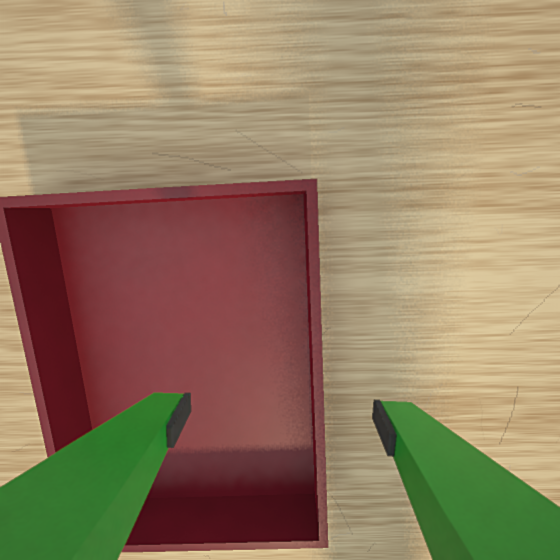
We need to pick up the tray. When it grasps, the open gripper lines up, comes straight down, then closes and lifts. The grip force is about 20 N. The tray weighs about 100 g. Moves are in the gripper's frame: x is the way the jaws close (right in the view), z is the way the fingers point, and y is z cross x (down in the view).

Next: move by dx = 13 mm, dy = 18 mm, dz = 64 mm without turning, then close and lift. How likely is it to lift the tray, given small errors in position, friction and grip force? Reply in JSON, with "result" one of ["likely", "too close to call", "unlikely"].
{"result": "likely"}

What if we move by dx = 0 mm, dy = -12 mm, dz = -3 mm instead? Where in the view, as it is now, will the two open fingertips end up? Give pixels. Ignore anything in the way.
[187, 365] and [378, 371]

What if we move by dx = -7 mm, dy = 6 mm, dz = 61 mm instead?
[213, 338] and [321, 341]

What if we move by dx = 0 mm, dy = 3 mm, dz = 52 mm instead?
[225, 340] and [341, 344]

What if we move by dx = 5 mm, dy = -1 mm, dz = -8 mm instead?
[203, 418] and [402, 425]

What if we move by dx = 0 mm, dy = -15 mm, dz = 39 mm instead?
[219, 309] and [350, 313]

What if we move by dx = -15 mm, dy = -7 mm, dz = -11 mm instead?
[115, 398] and [320, 406]

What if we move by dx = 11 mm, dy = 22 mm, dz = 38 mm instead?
[247, 400] and [371, 404]
